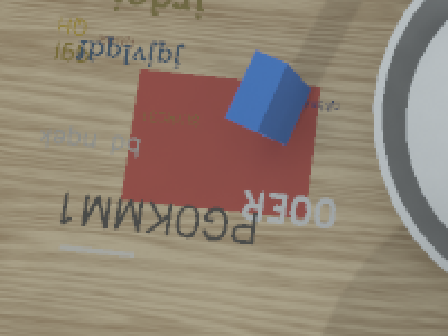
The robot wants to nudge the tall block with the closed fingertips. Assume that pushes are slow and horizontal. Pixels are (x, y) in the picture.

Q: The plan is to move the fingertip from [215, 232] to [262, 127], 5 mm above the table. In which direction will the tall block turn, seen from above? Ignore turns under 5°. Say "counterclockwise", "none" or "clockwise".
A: clockwise
